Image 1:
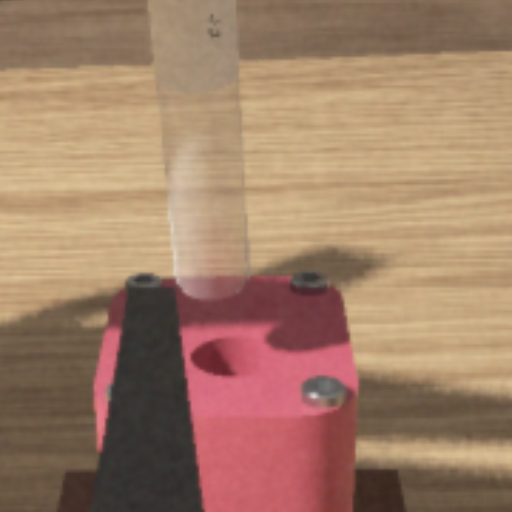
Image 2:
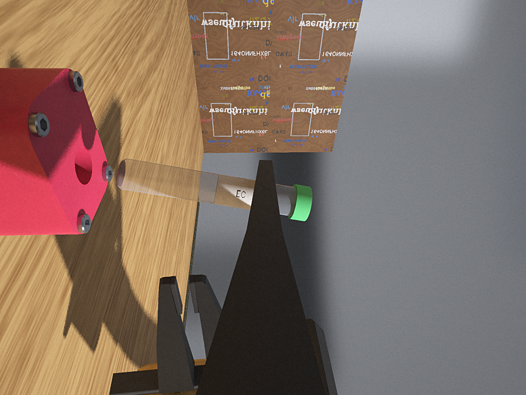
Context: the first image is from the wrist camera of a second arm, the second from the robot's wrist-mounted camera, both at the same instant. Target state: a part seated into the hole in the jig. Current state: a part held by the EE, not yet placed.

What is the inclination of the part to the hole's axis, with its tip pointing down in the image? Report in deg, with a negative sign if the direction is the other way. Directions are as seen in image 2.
-11

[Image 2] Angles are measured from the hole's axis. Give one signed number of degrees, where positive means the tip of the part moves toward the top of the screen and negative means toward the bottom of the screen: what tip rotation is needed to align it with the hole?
-11

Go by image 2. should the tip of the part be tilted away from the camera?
yes

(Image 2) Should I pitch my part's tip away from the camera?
Yes.

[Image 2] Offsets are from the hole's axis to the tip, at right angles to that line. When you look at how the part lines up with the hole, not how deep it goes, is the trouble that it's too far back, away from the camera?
No

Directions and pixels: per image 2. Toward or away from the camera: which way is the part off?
Toward the camera

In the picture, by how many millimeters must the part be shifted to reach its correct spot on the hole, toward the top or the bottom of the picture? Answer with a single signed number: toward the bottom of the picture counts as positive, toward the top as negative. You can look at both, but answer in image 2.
-2.8 mm

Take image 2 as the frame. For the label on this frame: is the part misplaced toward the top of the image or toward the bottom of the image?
Bottom
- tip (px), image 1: (213, 280)
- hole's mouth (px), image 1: (233, 356)
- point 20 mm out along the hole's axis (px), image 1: (232, 237)
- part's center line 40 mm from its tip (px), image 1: (193, 30)
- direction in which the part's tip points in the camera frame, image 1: [0.10, 0.76, 0.64]
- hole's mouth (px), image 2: (84, 165)
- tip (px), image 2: (121, 173)
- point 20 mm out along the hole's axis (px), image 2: (141, 165)
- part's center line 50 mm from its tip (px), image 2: (259, 196)
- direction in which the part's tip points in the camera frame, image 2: [-0.98, -0.16, -0.15]
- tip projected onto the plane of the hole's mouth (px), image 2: (82, 173)
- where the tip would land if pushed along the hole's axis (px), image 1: (214, 360)

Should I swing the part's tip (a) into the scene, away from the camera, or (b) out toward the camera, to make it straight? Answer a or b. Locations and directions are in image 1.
b

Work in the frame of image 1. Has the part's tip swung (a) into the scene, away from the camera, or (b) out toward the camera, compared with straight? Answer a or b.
a

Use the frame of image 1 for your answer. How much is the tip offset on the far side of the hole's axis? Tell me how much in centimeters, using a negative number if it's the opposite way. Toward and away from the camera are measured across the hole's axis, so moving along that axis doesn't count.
-0.13
